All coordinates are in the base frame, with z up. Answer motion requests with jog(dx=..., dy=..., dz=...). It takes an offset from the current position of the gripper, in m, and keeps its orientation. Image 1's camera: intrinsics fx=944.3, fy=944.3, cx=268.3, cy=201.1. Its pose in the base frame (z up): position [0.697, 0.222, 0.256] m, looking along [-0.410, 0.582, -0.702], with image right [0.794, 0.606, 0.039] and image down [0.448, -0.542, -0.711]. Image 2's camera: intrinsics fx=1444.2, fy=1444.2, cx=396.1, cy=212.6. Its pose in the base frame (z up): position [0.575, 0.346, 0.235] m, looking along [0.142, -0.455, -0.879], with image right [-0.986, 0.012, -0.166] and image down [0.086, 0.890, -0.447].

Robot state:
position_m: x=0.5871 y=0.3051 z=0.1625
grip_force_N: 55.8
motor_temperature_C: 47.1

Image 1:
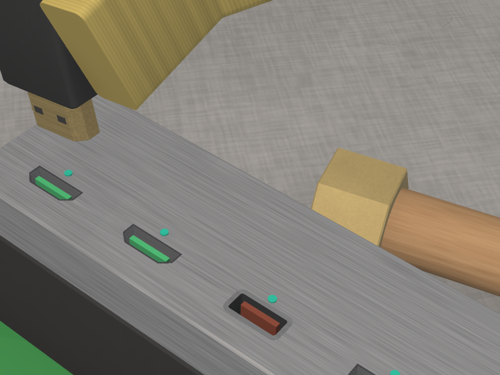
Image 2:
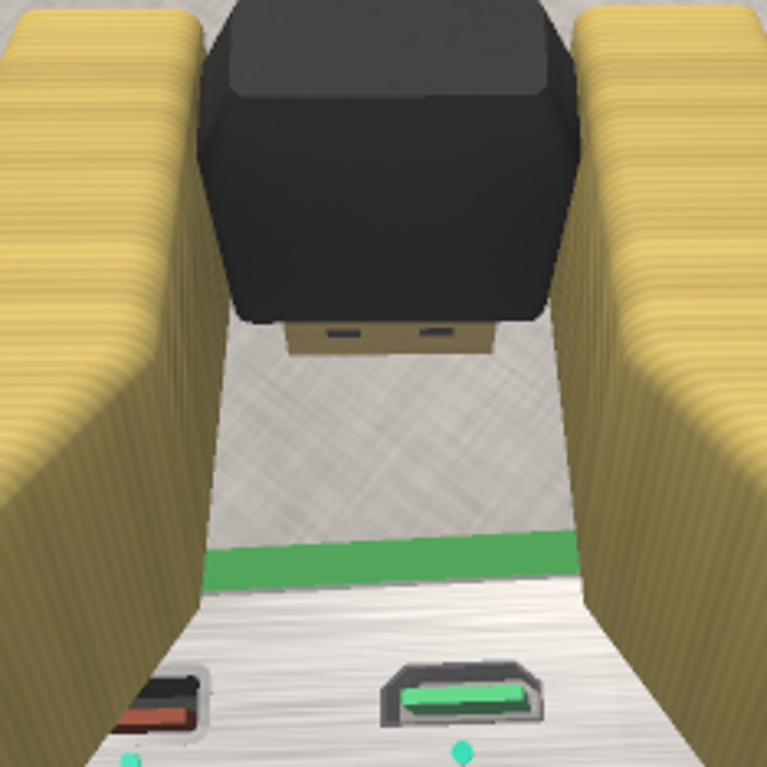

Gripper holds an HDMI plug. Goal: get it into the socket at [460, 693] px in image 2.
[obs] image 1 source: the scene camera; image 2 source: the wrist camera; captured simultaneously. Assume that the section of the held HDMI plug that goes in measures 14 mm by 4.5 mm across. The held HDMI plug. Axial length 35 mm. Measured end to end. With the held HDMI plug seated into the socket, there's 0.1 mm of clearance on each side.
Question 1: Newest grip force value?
55.8 N
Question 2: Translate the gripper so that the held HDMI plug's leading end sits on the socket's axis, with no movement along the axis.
jog(dx=0.0014, dy=0.0177, dz=0.0000)
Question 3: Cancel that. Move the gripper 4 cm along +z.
jog(dx=0.0000, dy=0.0000, dz=0.0400)
